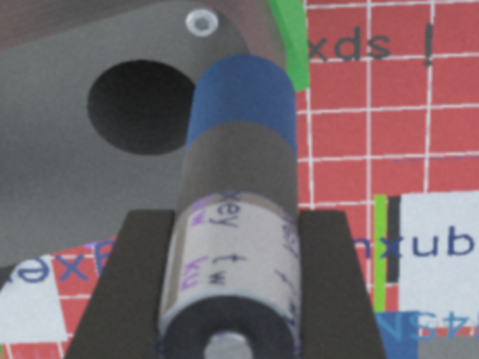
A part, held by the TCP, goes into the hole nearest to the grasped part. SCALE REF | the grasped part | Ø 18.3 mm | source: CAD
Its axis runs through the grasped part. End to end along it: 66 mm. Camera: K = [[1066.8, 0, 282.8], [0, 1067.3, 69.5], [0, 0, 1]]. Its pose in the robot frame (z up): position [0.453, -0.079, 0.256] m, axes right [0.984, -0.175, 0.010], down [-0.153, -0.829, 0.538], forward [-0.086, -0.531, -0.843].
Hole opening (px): (145,109)
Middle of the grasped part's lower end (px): (245,99)
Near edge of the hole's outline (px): (149,59)
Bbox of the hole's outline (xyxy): [86, 59, 204, 155]
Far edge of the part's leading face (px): (239,143)
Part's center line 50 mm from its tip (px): (233,273)
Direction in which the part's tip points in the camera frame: [0.00, -0.45, 0.89]
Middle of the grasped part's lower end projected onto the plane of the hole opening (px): (245,96)
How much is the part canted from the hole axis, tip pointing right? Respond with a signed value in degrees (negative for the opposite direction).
1
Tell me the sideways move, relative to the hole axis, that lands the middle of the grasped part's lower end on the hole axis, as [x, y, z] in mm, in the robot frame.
[-18.3, 0.6, 0.0]
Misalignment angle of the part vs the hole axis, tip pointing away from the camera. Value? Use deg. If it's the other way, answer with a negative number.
6
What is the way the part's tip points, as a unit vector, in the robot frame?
[-0.01, -0.10, -0.99]
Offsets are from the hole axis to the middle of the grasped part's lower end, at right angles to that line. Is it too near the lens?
Yes
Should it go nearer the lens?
No
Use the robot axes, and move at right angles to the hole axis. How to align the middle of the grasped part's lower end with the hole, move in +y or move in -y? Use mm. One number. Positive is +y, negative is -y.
0.6
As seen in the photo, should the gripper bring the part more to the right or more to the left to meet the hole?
It should bring it more to the left.
